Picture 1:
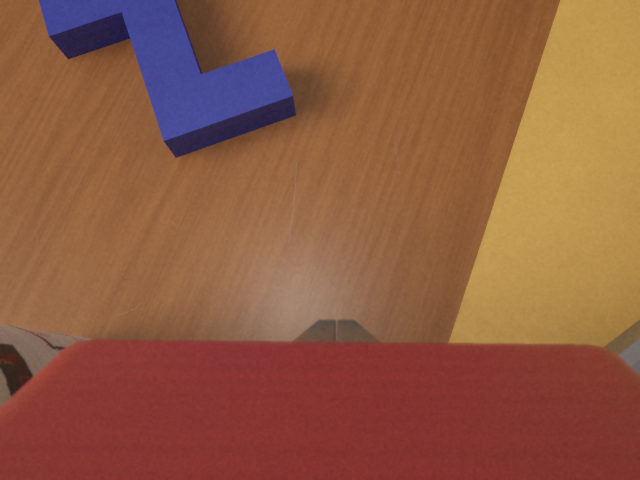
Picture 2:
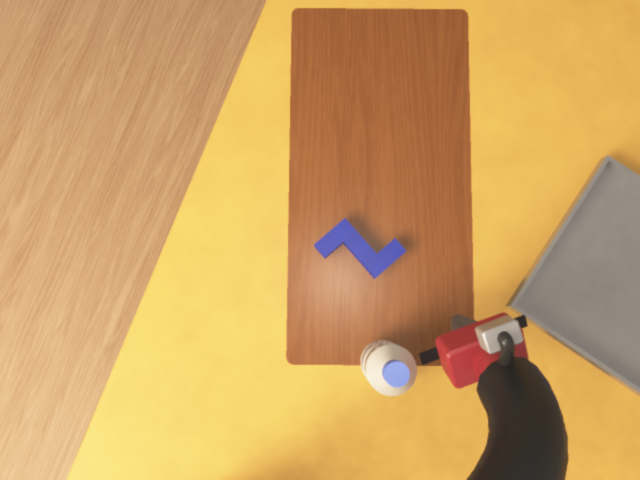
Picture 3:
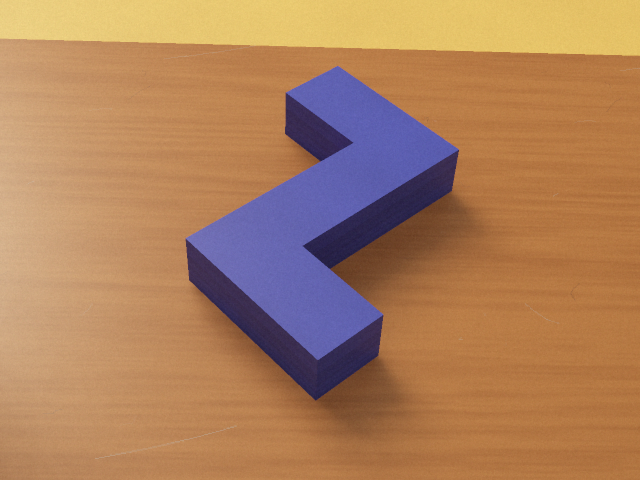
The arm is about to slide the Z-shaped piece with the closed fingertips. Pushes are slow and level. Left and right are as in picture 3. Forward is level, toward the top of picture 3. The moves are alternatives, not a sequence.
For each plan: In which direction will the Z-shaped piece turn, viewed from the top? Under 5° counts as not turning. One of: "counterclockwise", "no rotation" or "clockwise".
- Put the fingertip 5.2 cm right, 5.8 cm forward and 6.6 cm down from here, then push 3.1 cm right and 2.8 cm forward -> counterclockwise
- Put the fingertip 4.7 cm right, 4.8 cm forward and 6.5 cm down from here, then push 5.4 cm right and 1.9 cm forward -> counterclockwise
